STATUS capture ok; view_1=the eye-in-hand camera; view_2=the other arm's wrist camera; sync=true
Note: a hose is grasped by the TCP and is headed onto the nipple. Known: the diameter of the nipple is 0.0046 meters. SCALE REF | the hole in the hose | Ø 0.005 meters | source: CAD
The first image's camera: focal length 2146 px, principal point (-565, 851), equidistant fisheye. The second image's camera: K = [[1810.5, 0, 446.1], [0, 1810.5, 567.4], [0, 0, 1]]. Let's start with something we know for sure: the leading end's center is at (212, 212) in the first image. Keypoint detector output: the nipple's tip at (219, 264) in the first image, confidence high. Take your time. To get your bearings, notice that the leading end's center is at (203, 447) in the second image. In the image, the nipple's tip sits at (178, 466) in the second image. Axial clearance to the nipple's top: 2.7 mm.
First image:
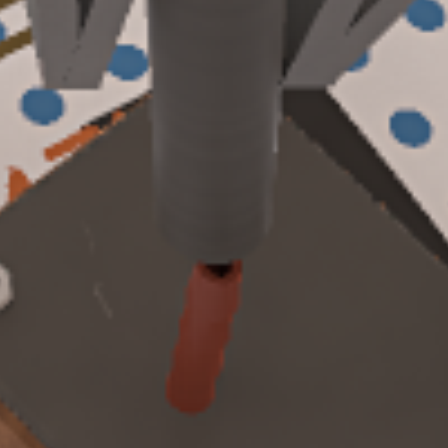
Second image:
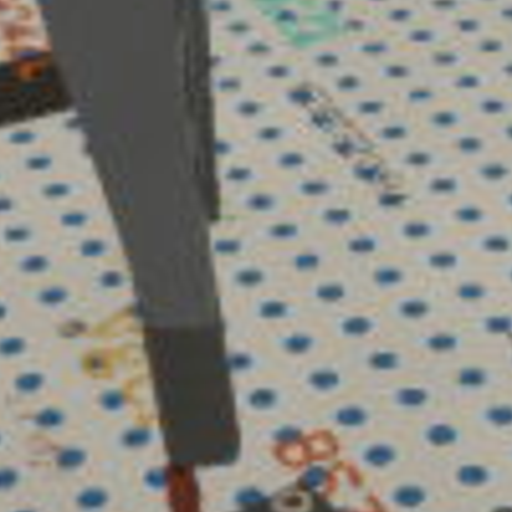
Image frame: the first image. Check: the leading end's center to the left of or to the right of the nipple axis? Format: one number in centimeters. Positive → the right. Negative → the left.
-0.14

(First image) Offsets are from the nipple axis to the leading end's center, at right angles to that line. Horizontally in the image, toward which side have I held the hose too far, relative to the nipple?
The left.

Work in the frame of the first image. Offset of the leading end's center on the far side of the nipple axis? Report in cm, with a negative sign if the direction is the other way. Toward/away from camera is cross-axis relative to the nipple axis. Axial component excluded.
0.29

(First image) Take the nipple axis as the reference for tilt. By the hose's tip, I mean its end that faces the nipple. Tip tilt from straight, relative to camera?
5° away from the camera.

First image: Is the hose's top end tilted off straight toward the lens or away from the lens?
Toward the lens, 5 degrees.
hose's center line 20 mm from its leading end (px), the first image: (215, 86)
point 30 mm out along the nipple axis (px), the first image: (266, 52)
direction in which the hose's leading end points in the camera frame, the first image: [0.32, 0.18, 0.93]
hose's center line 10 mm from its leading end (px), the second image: (191, 377)
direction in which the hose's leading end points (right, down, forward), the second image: [0.06, 0.79, 0.61]
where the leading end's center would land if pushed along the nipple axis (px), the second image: (205, 464)
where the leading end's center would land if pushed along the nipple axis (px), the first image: (209, 229)
